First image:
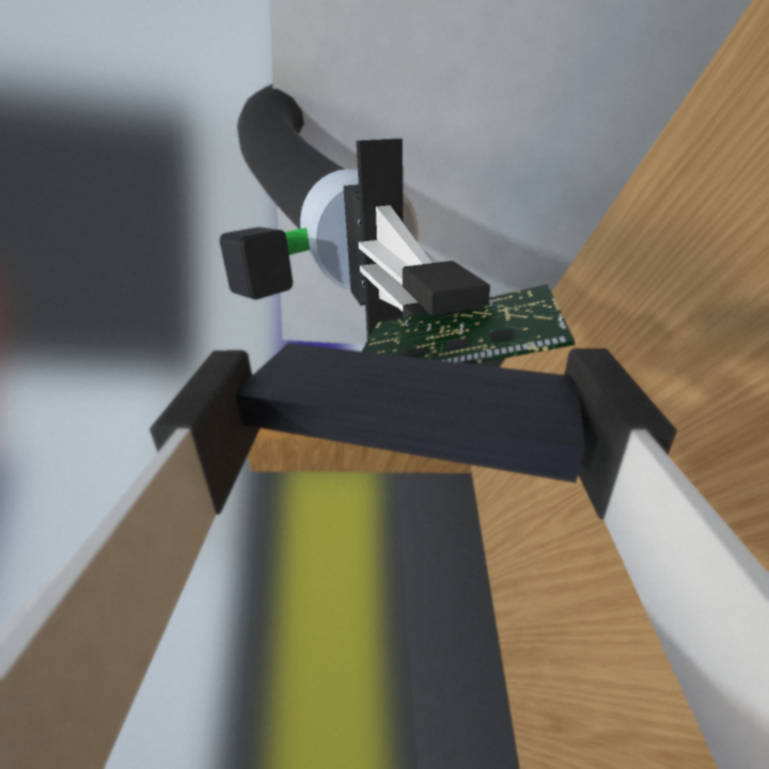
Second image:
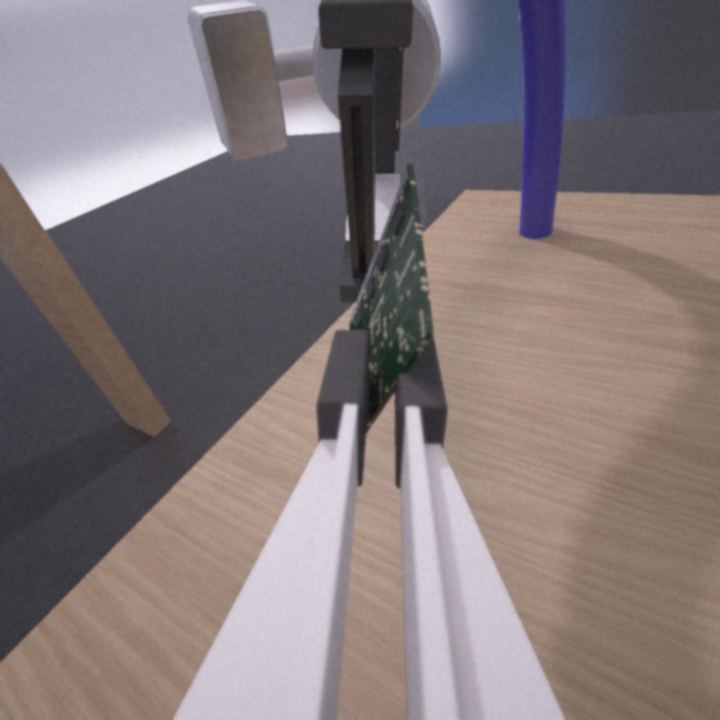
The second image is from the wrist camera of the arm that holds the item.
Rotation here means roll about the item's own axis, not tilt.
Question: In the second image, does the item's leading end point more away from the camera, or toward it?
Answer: Away
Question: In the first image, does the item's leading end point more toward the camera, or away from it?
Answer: Toward
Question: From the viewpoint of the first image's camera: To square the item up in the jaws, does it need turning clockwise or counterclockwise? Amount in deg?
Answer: Clockwise, 16°
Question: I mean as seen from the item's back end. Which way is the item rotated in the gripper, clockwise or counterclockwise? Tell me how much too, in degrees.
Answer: Clockwise, 16°
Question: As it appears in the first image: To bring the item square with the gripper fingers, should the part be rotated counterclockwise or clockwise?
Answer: Clockwise
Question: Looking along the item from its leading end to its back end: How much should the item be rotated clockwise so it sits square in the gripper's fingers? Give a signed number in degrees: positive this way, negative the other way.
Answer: +16
